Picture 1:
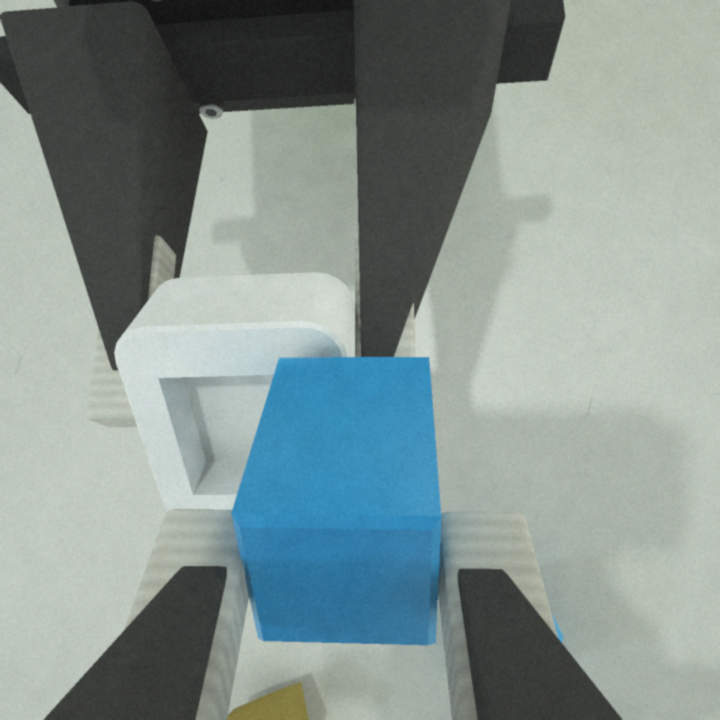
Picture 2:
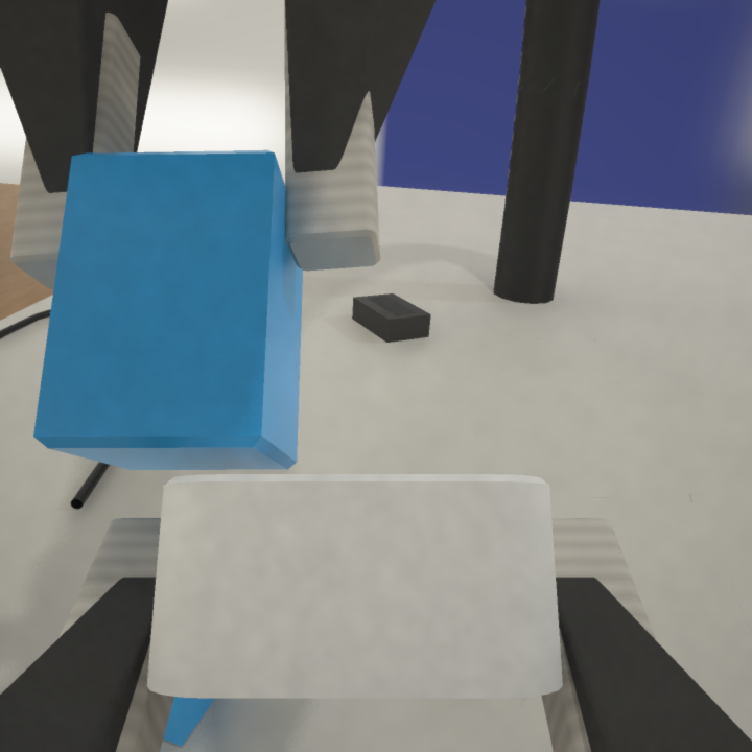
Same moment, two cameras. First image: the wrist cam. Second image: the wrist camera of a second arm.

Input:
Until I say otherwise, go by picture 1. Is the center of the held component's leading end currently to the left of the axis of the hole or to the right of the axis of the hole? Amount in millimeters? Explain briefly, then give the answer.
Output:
Leading end at (357, 412), hole at (251, 438)
Gap along the axis ≈ 2.6 mm
Pushed straight in, it lands at (358, 401)
Its miss has a component of 97.1 px to the right
Scale that way ≈ 6.84 px/mm
Offset = 97.1 / 6.84 = 14.2 mm
=> 14.2 mm right
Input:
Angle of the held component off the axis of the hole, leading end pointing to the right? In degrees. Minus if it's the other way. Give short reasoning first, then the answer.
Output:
Leading end at (357, 412)
20 mm back along its center line: (346, 522)
If it were straight, that would be at (346, 522)
The difference has a component of 0.0 px to the right
At about 8.92 px/mm, that's 0.0 / 8.92 = 0.0 mm
Its back end leans asin(0.0 / 20) = 0° that way
=> 0
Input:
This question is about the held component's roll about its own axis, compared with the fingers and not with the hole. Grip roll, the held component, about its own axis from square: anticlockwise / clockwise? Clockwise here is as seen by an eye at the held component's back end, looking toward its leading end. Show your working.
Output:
Across its leading end, its midline runs from (293, 412) to (421, 412)
Square in the fingers, that would run from (293, 410) to (421, 415)
So it's rolled about 3° anticlockwise
=> Anticlockwise
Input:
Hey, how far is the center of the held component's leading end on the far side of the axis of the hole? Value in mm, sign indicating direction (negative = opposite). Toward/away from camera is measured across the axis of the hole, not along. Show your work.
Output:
Picture 1: leading end at (357, 412), hole at (251, 438)
Picture 2: leading end at (183, 460), hole at (353, 491)
Let g be the gap along the axis, d the offset away from picture 1's camera, and s the offset to the right in picture 1
s ≈ 14.2 mm
In picture 1 it looks -7.5 mm out along the axis: 0.67 g + 0.74 d - 0.08 s = -7.5
In picture 2 it looks 3.0 mm out along the axis: 1.0 g - 0.07 d - 0.02 s = 3.0
Solving: g = 2.5 mm, d = -10.9 mm
=> -10.9
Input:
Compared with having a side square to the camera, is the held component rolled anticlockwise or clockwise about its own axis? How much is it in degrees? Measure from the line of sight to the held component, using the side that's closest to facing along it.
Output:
7 degrees anticlockwise
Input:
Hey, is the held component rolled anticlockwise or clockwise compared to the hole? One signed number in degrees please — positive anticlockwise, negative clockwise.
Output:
-2
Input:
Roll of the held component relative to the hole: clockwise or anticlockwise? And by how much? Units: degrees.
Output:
2 degrees clockwise
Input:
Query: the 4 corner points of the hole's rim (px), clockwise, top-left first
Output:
(158, 377), (318, 373), (334, 493), (192, 495)
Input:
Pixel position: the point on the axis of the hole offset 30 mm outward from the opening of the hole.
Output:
(195, 617)
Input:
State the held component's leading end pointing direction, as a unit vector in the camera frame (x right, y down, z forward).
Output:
[0.05, -0.54, 0.84]
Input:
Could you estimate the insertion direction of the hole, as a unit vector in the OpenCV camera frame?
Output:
[0.05, -0.54, 0.84]
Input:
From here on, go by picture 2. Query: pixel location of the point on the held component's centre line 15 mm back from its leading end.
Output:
(194, 316)
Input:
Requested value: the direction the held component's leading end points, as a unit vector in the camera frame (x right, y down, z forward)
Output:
[0.00, 0.97, -0.25]
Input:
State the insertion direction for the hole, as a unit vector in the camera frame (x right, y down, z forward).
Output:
[0.00, 0.97, -0.25]
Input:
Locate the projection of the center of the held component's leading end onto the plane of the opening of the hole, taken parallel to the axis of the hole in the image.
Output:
(181, 486)
